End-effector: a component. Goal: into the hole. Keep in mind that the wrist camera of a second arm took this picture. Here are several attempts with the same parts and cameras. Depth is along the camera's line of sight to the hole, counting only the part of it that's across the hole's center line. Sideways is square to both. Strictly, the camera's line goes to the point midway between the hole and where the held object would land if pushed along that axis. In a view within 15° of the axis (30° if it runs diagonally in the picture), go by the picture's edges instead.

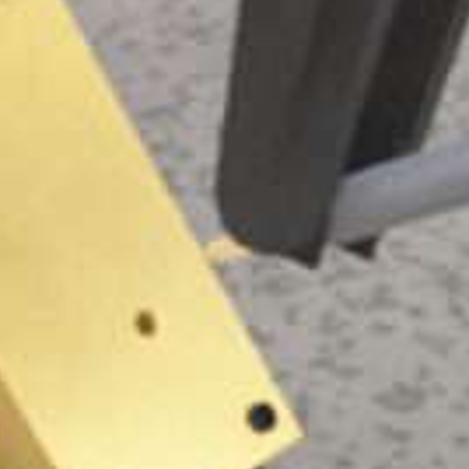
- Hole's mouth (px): (148, 322)
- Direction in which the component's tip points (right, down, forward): [-0.46, -0.02, 0.89]
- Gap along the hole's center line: 11.9 mm

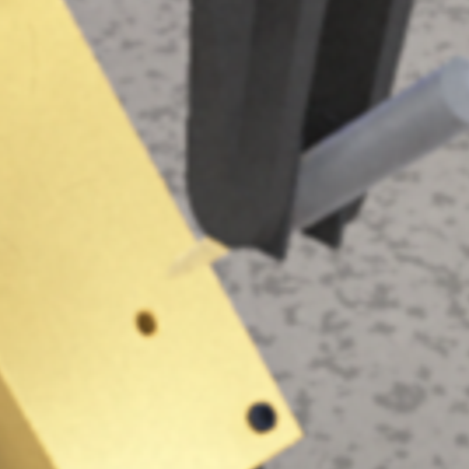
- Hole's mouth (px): (148, 322)
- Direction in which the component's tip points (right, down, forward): [-0.47, 0.15, 0.87]
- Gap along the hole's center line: 13.1 mm

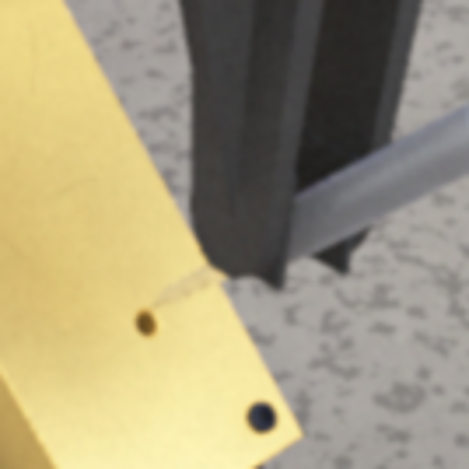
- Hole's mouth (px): (148, 322)
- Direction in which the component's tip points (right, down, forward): [-0.59, 0.18, 0.79]
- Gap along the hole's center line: 2.5 mm

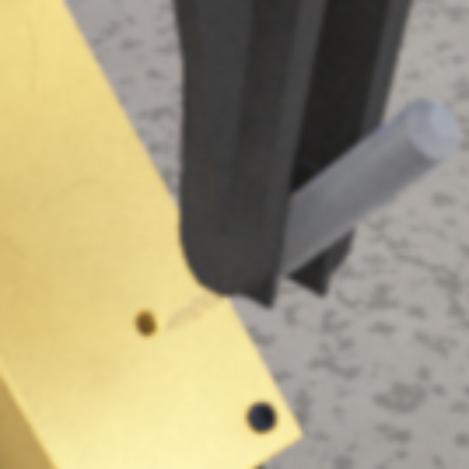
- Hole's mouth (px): (148, 322)
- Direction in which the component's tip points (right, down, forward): [-0.43, 0.21, 0.88]
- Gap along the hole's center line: 3.4 mm
